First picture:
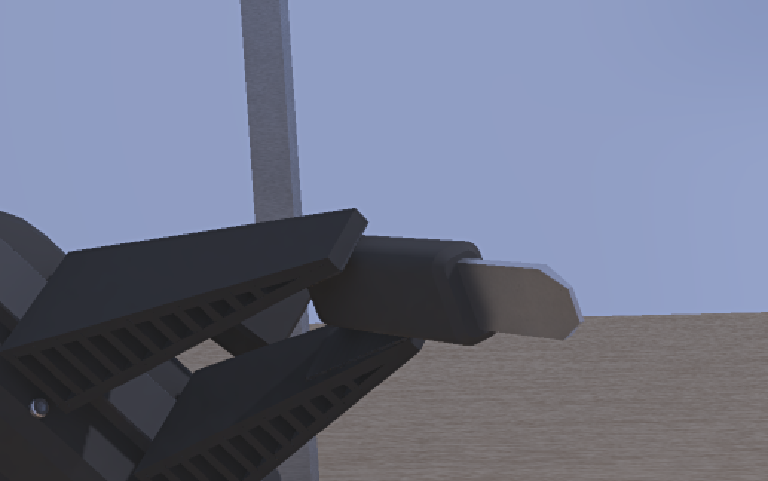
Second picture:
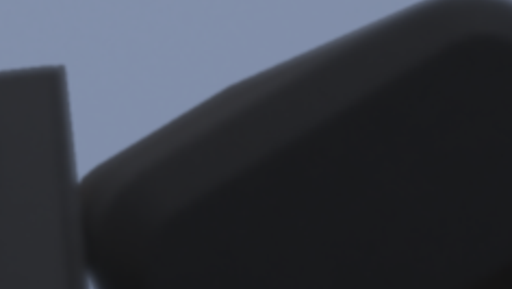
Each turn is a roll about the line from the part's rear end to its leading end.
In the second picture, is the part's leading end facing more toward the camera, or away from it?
Away
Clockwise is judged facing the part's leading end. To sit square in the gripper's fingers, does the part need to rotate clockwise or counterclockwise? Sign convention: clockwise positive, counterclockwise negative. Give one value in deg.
-24
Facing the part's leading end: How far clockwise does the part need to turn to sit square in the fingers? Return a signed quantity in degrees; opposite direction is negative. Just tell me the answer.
-24
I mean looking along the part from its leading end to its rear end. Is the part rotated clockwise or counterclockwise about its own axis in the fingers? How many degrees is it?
Clockwise, 24°
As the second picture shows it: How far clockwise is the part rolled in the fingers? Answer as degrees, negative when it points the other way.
-24
